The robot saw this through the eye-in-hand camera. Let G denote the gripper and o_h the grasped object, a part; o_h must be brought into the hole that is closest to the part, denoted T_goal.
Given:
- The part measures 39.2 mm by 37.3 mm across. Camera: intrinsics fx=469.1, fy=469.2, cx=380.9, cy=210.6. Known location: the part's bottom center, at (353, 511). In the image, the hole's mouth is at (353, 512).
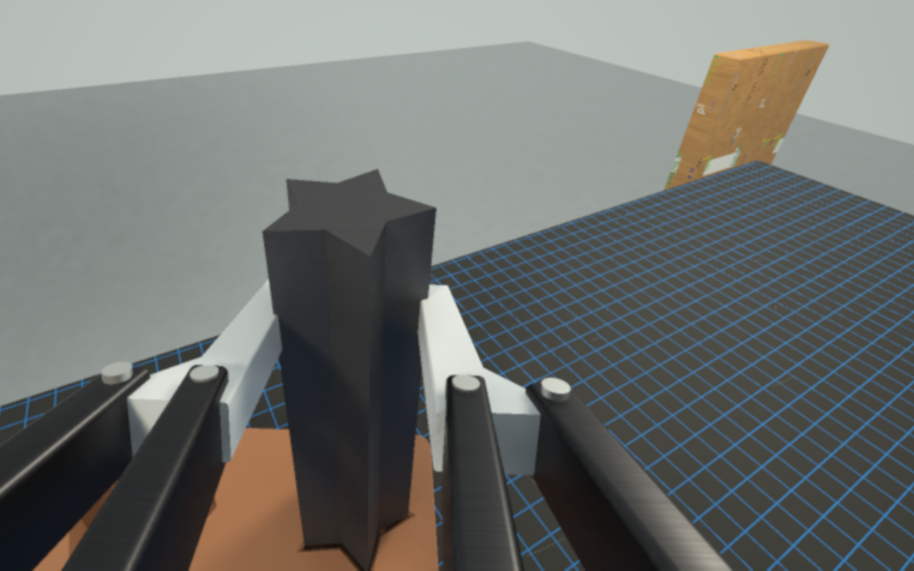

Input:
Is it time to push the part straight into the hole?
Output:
Yes. It's lined up and straight, so guide it straight in.
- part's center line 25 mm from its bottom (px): (353, 473)
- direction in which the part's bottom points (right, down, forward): [-0.02, 0.86, 0.51]
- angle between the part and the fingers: 71°
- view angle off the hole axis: 26°
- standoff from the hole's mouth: 0 mm
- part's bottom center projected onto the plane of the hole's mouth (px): (353, 511)
